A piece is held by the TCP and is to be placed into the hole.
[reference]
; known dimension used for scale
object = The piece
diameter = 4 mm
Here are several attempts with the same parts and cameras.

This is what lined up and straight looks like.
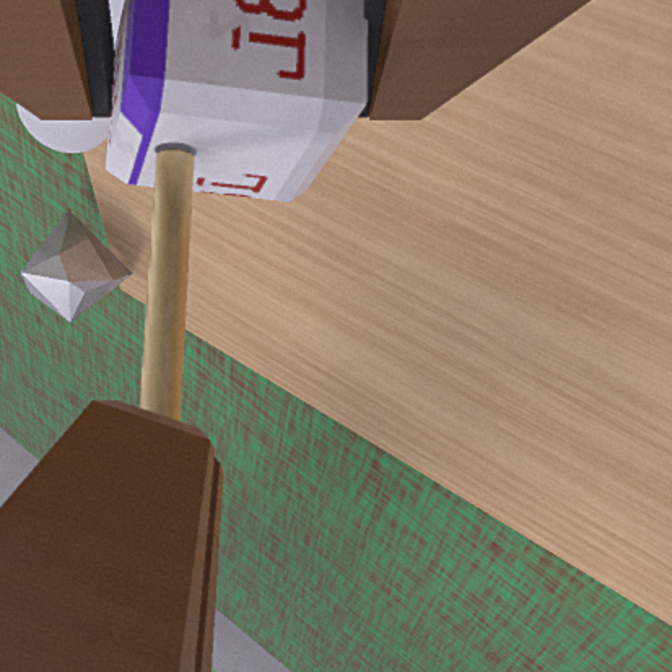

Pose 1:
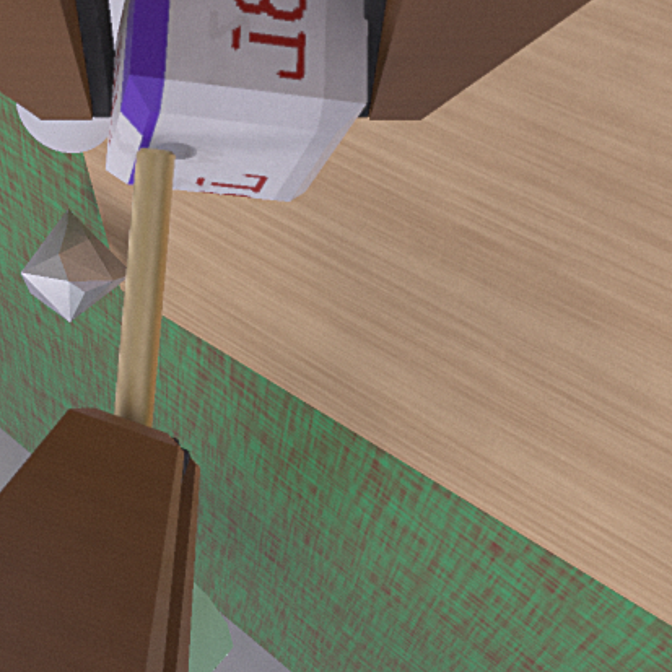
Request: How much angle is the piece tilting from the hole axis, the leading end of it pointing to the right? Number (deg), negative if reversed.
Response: 1

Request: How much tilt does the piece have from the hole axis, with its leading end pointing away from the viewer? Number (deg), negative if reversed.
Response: -20
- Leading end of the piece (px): x=156, y=150
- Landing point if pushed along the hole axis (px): x=156, y=143
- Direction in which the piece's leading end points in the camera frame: [0.09, -1.00, -0.04]
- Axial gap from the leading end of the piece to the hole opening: 0.7 mm

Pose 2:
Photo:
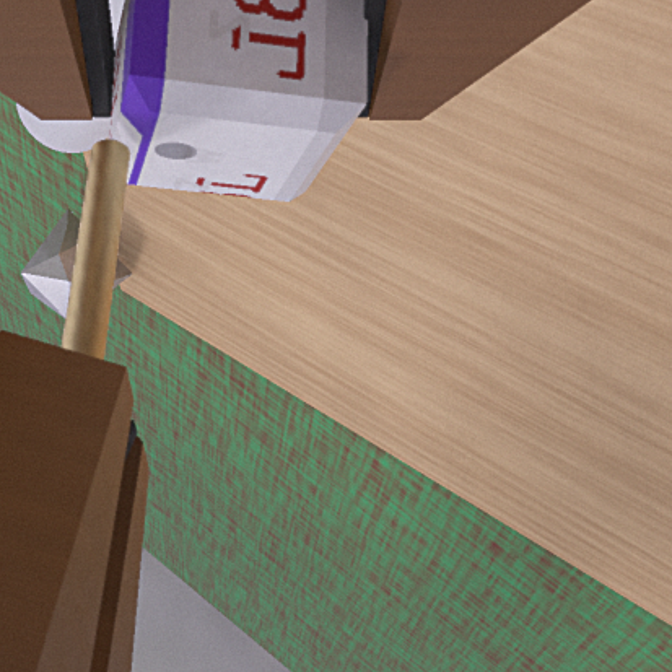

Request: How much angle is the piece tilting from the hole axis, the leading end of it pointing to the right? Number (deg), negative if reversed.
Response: 2

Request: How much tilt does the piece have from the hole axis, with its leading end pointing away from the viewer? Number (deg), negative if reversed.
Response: 17
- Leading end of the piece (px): x=111, y=149
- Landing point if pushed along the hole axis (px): x=111, y=143
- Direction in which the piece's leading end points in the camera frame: [0.05, -0.82, 0.56]
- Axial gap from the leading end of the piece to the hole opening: 0.6 mm

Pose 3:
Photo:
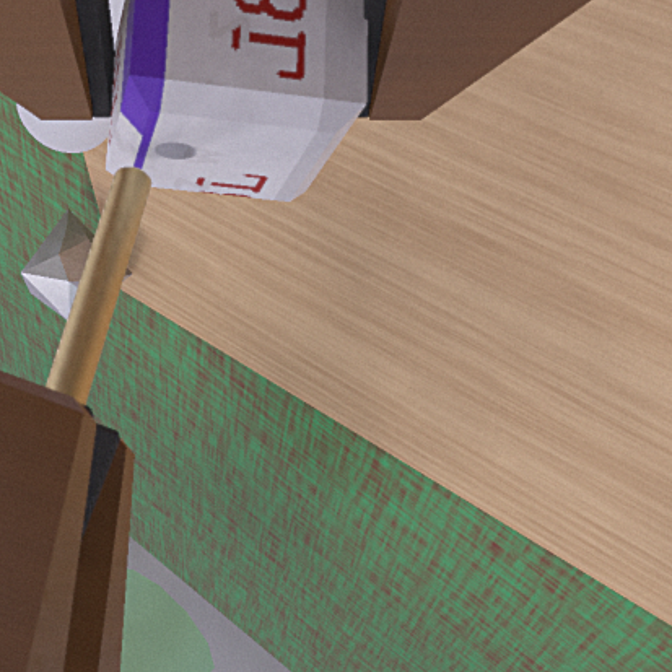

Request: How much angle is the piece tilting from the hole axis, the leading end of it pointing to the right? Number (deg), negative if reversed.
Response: 10

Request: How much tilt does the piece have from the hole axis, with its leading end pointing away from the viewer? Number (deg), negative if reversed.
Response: 18
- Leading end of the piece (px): x=133, y=176
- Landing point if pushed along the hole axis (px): x=135, y=157
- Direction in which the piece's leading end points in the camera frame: [0.19, -0.79, 0.58]
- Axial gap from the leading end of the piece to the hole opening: 2.2 mm

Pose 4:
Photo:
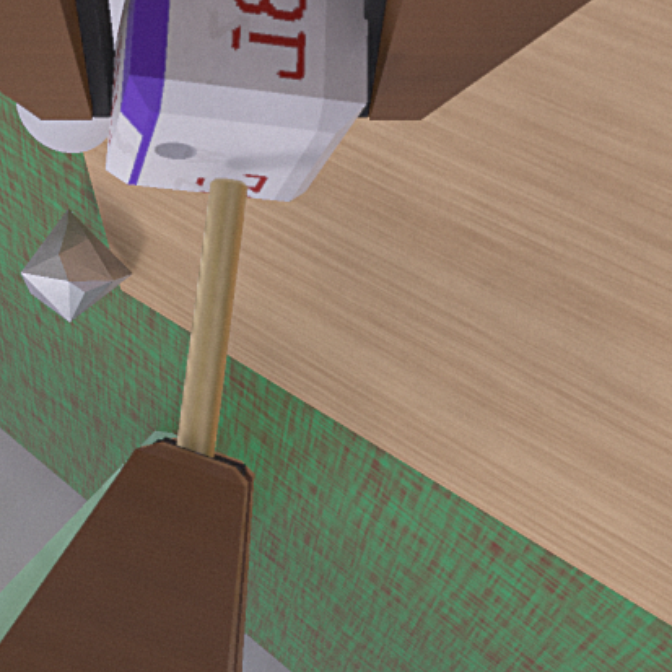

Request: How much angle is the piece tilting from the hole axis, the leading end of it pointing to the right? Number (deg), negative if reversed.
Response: 4

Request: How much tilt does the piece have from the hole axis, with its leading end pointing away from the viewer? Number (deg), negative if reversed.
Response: -13
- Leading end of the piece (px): x=229, y=181
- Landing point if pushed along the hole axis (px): x=230, y=165
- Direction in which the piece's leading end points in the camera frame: [0.13, -0.99, 0.07]
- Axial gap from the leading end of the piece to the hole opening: 1.8 mm

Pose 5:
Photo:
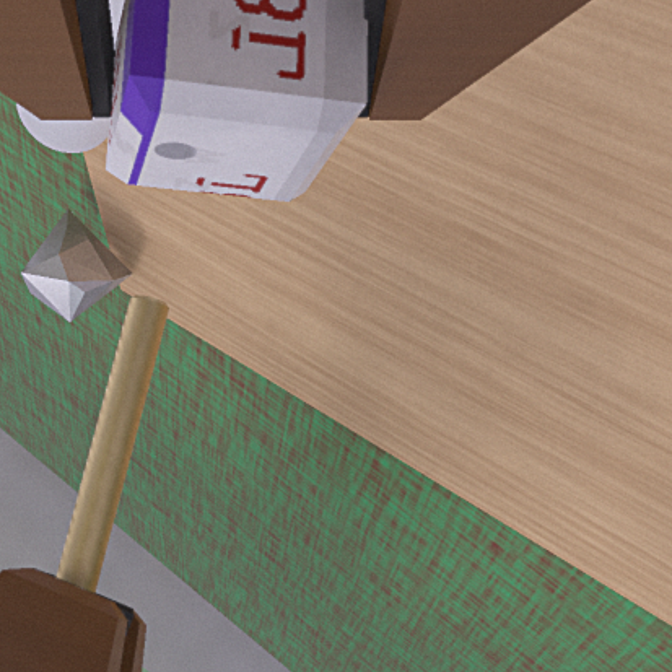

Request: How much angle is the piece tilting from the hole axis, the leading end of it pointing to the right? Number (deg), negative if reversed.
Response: 11

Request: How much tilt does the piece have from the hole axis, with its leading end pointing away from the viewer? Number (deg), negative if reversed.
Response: -6
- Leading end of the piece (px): x=150, y=299
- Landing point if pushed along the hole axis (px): x=160, y=150
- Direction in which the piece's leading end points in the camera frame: [0.24, -0.95, 0.20]
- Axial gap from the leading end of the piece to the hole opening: 16.1 mm
